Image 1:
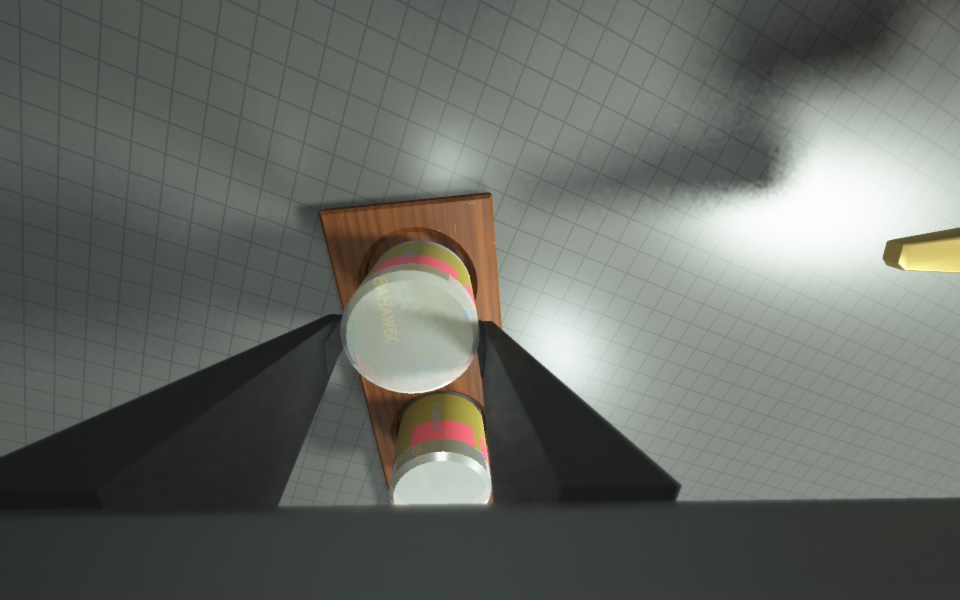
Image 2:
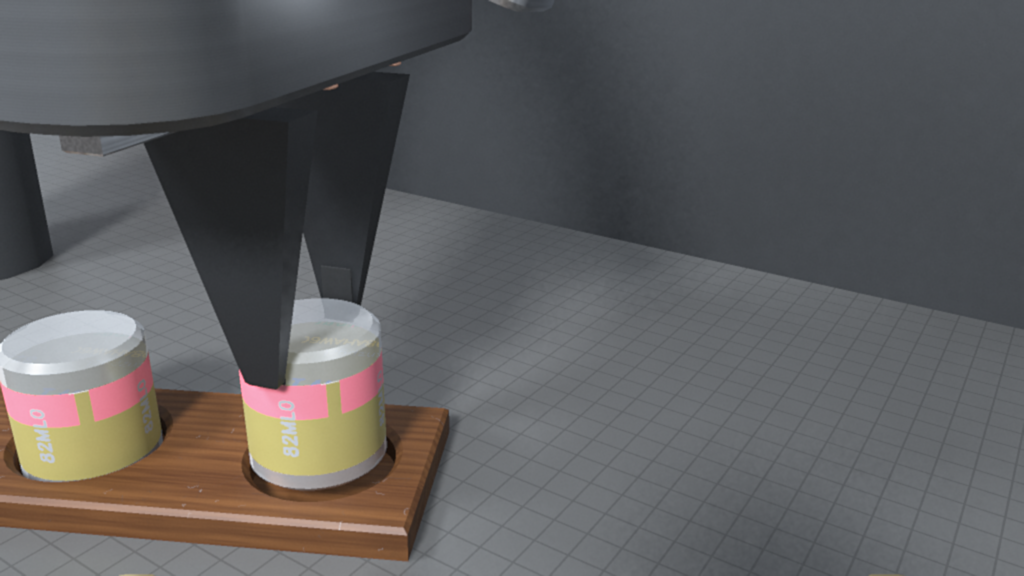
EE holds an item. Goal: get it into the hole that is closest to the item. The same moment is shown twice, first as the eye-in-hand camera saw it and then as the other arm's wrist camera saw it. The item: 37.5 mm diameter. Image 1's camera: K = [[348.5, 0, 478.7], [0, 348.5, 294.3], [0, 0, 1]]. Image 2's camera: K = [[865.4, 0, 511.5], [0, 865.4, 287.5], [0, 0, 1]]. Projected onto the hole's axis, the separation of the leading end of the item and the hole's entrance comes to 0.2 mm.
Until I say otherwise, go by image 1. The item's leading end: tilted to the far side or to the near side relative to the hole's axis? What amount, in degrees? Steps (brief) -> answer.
Leading end at (421, 288)
30 mm back along its center line: (414, 322)
If it were straight, that would be at (414, 322)
The difference has a component of 0.2 px to the far side
At about 3.06 px/mm, that's 0.2 / 3.06 = 0.1 mm
Its back end leans asin(0.1 / 30) = 0° that way
Answer: 0°
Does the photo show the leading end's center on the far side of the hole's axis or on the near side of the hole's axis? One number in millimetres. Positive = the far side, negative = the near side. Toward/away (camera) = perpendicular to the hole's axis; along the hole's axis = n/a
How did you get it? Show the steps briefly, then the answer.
Image 1: leading end at (421, 288), hole at (418, 286)
Image 2: leading end at (319, 454), hole at (323, 453)
Let g be the gap along the axis, d the offset away from image 1's camera, and s the offset to the right in image 1
s ≈ 1.3 mm
In image 1 it looks 0.3 mm out along the axis: 0.34 g + 0.94 d - 0.01 s = 0.3
In image 2 it looks -0.3 mm out along the axis: 0.84 g + 0.35 d - 0.42 s = -0.3
Solving: g = 0.2 mm, d = 0.3 mm
Answer: 0.3
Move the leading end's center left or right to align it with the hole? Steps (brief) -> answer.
Leading end at (421, 288), hole at (418, 286)
Gap along the axis ≈ 0.2 mm
Pushed straight in, it lands at (421, 288)
Its miss has a component of 3.4 px right
Scale that way ≈ 2.69 px/mm
Offset = 3.4 / 2.69 = 1.3 mm
Answer: Left
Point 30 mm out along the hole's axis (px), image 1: (410, 320)
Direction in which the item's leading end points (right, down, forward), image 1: [-0.08, -0.35, 0.93]
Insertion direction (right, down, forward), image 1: [-0.08, -0.35, 0.93]
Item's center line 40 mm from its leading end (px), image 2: (308, 326)
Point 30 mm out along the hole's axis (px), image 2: (315, 359)
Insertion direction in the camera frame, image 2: [-0.02, 0.92, 0.39]
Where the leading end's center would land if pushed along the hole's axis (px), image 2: (319, 455)
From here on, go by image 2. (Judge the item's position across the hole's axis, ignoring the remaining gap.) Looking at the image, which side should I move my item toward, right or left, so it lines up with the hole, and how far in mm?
Right, 1.1 mm
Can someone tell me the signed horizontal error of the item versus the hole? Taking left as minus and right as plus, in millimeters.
-1.1 mm
